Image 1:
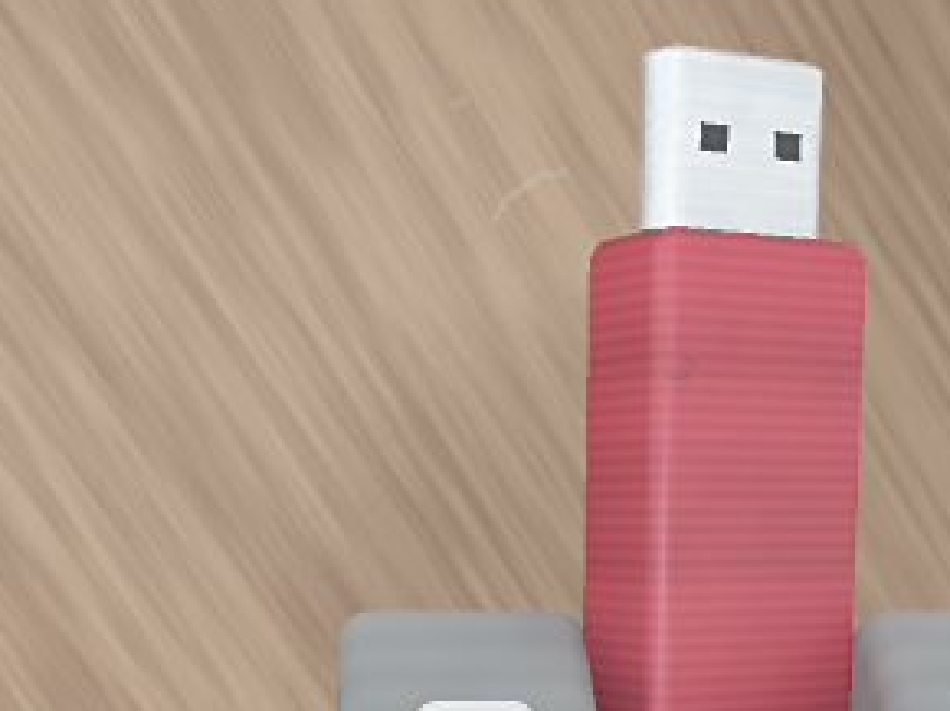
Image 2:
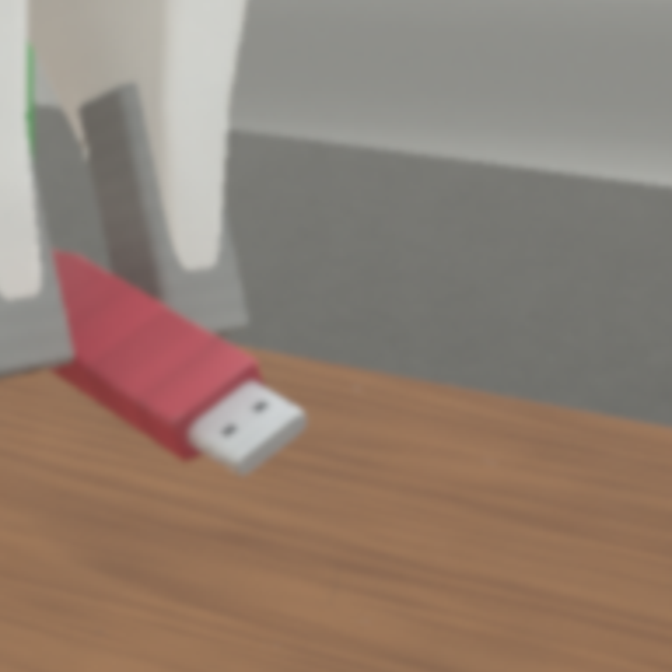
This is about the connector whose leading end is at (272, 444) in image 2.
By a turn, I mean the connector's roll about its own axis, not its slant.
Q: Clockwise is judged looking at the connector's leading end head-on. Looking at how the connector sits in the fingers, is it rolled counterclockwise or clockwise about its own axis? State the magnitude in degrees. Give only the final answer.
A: counterclockwise, 27.5°
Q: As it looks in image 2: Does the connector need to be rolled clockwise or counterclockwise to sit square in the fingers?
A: clockwise
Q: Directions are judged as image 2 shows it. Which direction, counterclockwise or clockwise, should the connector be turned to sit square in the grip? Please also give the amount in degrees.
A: clockwise, 27.5°
